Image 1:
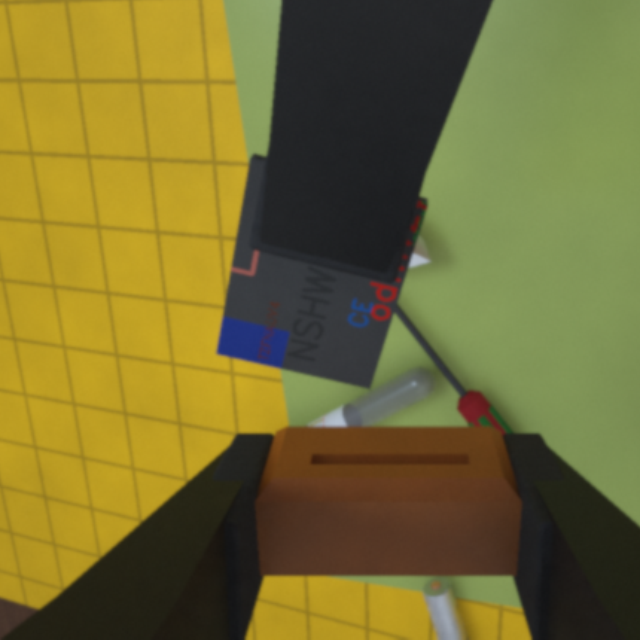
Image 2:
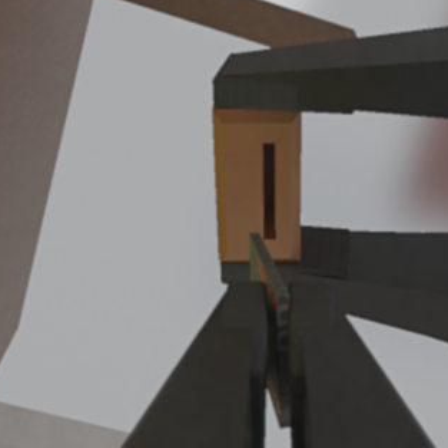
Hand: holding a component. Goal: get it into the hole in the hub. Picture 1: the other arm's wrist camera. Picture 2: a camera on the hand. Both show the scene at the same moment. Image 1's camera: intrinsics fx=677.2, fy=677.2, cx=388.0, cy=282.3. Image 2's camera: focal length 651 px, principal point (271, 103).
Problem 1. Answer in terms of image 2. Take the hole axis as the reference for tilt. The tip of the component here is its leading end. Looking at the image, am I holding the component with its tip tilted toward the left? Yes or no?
Yes
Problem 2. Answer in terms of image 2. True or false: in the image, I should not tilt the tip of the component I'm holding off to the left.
True
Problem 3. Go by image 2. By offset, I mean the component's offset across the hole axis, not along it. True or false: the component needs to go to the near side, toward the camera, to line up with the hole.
True
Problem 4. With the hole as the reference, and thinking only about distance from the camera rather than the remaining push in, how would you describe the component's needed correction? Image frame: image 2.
Closer to the camera
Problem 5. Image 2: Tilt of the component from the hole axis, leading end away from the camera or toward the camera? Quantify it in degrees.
away, 16 degrees
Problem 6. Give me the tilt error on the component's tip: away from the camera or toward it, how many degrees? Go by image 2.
Away from the camera, 16°
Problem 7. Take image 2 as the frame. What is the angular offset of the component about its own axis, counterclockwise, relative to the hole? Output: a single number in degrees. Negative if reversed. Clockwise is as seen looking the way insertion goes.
0
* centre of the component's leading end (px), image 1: (294, 368)
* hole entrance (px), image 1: (390, 459)
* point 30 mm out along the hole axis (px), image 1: (390, 277)
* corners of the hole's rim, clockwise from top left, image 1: (312, 454), (468, 454), (470, 464), (310, 464)
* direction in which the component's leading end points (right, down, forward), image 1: [-0.26, 0.85, 0.47]
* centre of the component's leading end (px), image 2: (255, 286)
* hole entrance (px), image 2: (269, 192)
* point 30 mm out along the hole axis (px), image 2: (267, 274)
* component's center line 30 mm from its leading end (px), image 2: (281, 355)
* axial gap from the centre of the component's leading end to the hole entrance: 14.3 mm
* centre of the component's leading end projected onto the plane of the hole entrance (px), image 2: (257, 247)
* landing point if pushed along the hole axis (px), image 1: (298, 449)
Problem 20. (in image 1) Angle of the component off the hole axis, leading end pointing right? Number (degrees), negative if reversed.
-14
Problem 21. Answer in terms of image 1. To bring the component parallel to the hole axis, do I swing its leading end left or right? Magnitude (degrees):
right, 14 degrees
